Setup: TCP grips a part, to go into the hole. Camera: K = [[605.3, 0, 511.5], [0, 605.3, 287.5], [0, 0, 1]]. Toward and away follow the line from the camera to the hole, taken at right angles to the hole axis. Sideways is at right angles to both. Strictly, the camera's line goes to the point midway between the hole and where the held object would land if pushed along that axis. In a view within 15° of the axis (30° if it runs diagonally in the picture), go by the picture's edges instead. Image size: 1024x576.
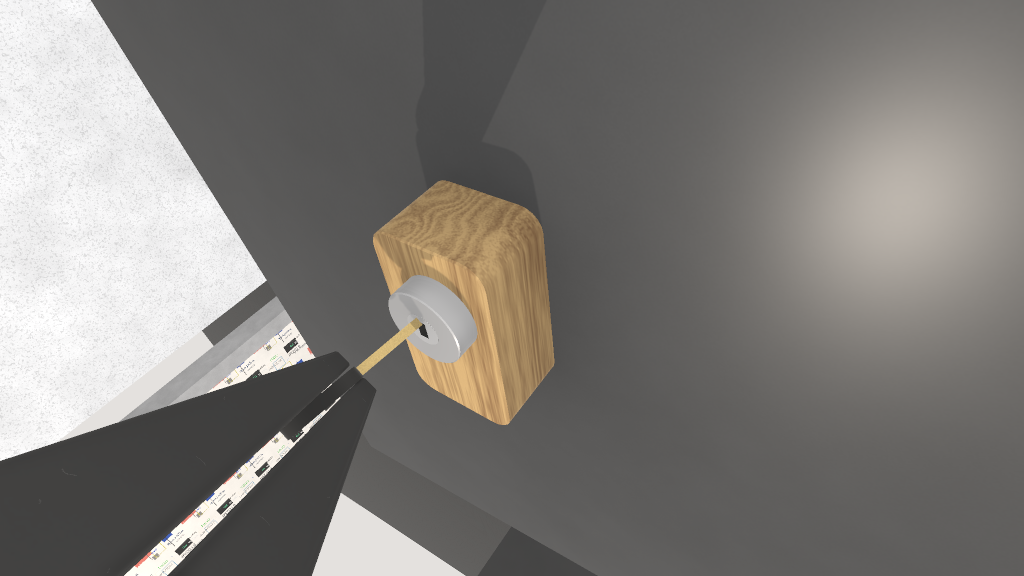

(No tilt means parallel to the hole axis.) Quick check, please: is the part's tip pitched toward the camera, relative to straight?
Yes
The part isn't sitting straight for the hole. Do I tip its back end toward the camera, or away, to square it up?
Toward
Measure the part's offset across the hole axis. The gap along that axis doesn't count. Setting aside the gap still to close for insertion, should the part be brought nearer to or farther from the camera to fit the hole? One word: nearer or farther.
farther
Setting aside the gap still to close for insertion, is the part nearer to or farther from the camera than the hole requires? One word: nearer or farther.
nearer
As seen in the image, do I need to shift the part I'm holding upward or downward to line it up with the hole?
downward
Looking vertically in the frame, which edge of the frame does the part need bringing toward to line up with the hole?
The bottom edge
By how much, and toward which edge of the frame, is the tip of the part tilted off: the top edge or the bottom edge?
5° toward the bottom edge
